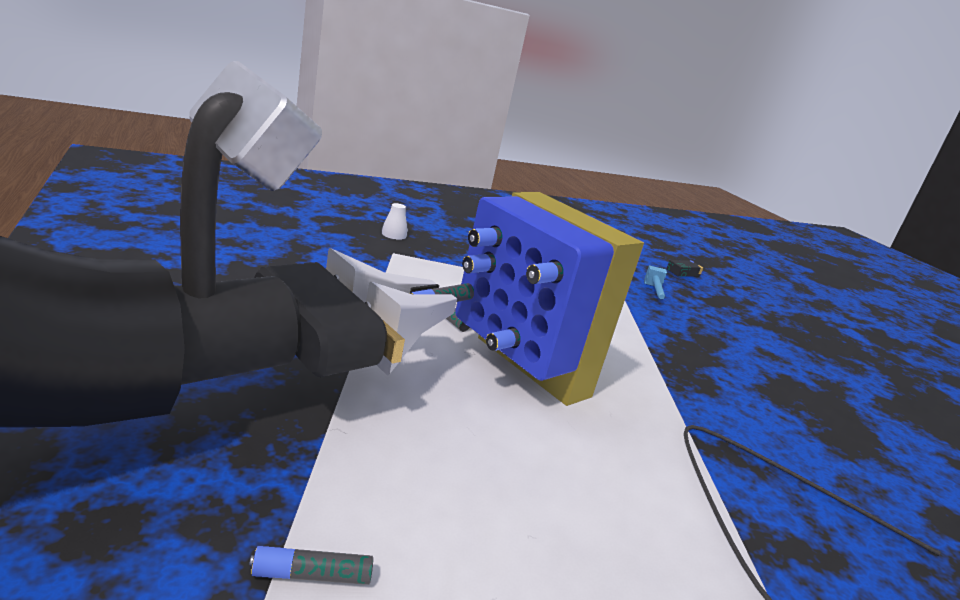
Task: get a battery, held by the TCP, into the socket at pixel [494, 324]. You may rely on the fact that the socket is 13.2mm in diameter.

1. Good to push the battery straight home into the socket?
Not yet. Shift the battery 22.8 mm toward the bottom of the picture and 16.1 mm nearer to the camera. Then guide it straight in.
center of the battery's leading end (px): [469, 291]
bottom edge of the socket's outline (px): [496, 334]
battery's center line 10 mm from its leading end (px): [456, 293]
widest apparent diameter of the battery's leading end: 16 px
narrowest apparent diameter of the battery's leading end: 10 px
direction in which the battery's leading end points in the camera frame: [0.76, -0.15, 0.63]
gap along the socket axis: 2.2 mm
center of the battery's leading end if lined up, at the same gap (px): [491, 324]
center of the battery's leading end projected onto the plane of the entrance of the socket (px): [471, 290]
